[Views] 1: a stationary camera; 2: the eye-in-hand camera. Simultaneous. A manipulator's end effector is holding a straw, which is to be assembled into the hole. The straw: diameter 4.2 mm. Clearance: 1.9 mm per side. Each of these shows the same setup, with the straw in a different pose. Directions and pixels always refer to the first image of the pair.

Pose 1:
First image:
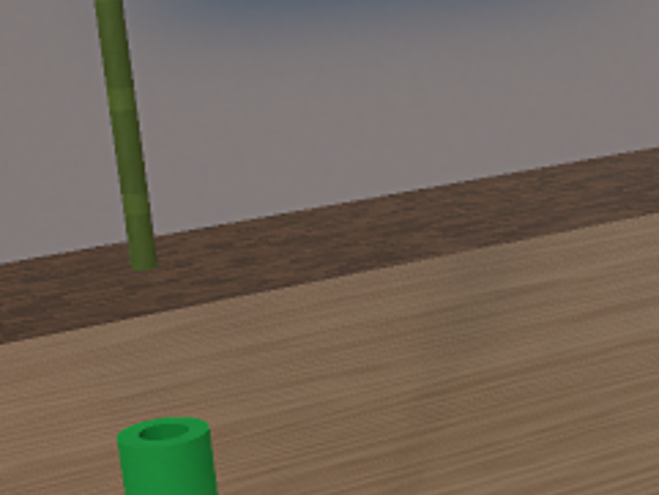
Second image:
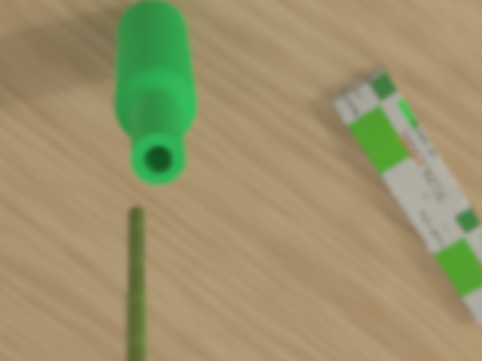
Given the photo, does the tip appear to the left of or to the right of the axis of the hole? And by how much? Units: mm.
right, 0.7 mm
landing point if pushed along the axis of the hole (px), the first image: [165, 419]

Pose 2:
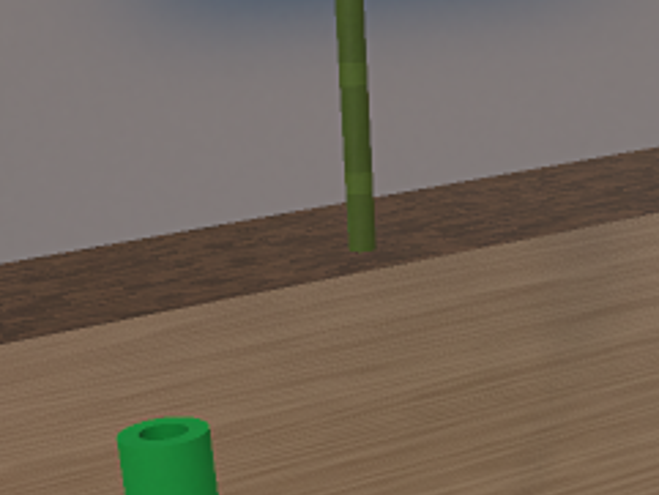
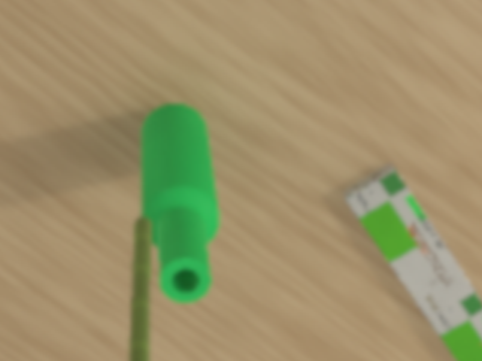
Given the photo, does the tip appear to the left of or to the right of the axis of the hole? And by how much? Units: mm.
right, 33.9 mm
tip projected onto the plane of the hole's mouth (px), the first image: [377, 416]

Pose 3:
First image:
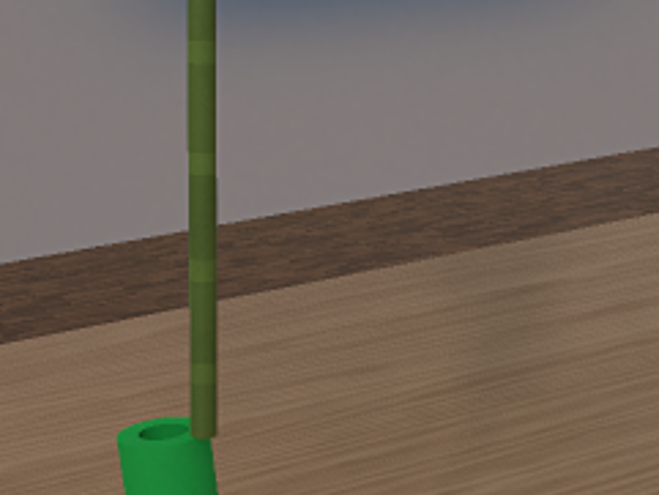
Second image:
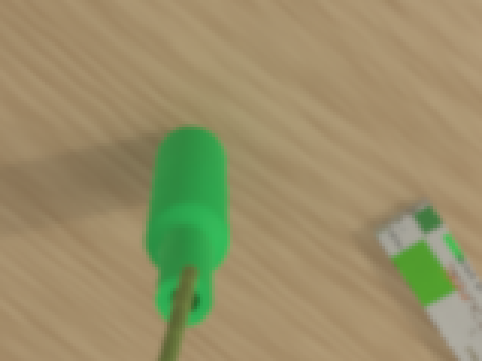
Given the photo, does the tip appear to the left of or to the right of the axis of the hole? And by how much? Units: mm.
right, 6.3 mm
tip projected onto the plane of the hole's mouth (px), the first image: [204, 437]

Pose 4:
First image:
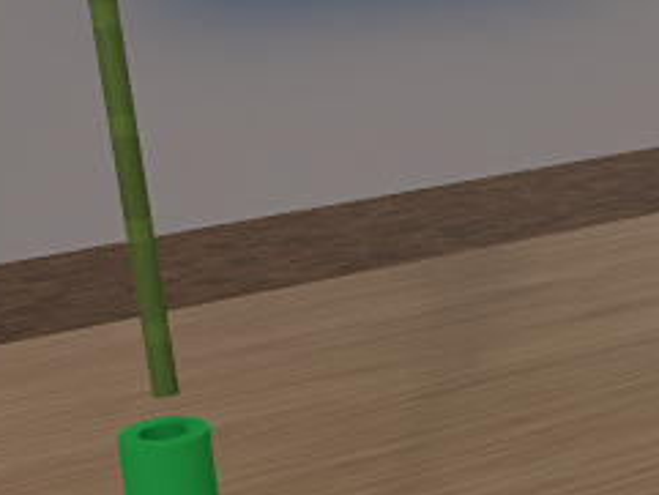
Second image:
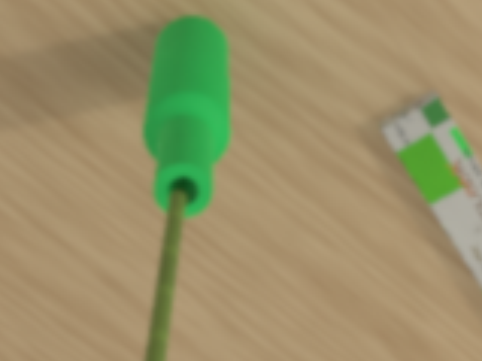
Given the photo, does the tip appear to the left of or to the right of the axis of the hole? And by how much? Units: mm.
right, 1.3 mm
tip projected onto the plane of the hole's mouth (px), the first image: [170, 429]

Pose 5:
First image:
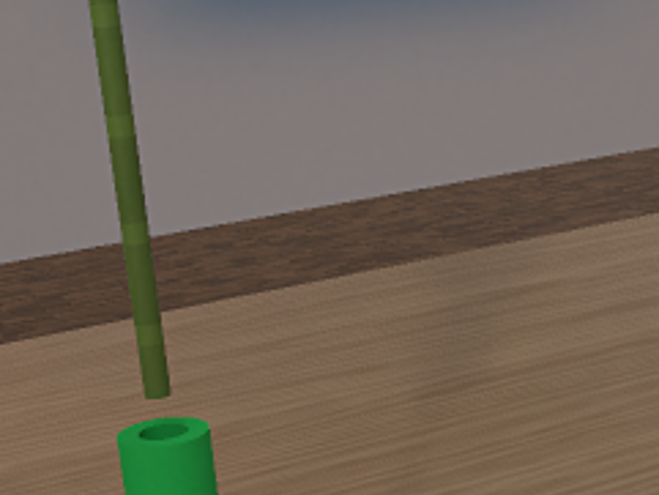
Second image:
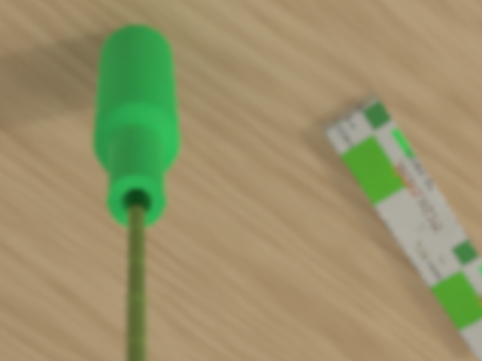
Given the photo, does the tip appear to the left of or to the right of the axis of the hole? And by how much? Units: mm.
0.0 mm
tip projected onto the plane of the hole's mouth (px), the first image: [163, 431]
